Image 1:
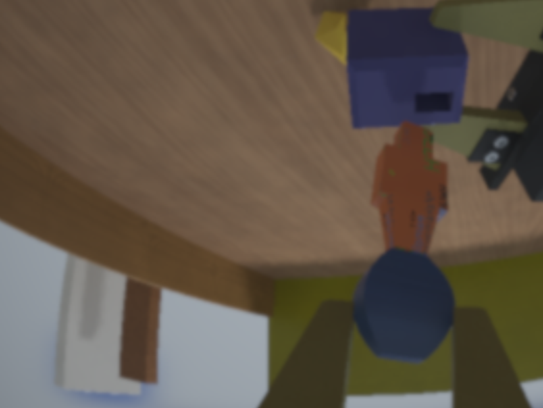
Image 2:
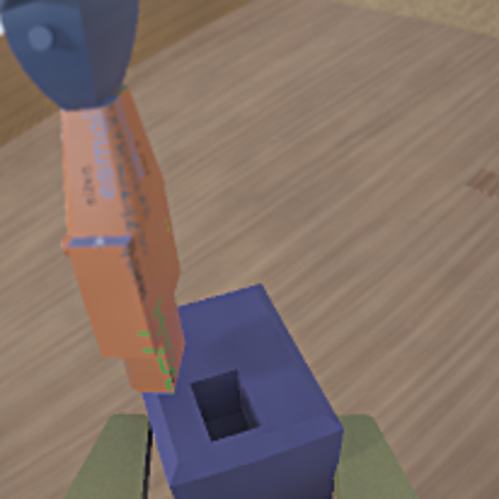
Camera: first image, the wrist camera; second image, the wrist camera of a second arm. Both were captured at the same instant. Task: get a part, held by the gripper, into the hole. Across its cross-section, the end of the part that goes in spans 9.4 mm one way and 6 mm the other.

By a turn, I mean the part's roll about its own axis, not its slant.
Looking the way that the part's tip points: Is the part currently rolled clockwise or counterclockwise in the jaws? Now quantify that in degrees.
23° clockwise

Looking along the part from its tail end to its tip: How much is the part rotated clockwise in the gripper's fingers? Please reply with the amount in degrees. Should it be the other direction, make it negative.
23

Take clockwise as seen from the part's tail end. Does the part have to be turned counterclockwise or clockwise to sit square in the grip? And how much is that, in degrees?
23° counterclockwise

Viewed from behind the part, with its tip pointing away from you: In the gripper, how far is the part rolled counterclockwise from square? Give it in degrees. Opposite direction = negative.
-23
